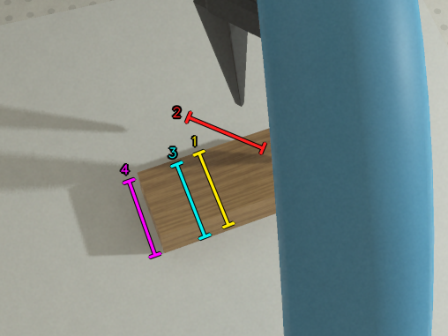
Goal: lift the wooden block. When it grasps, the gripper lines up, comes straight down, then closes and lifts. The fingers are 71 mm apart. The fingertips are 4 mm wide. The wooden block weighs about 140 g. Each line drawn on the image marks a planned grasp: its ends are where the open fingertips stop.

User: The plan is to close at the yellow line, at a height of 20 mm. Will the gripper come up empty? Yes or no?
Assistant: No
